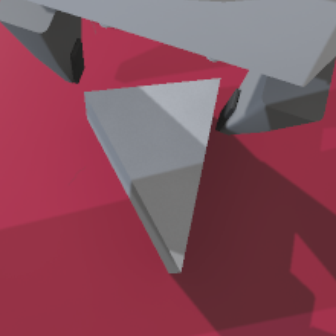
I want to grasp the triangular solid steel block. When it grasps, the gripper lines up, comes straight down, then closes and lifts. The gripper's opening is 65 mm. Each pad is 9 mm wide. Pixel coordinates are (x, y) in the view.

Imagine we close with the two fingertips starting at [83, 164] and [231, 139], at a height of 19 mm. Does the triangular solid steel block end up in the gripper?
Yes.
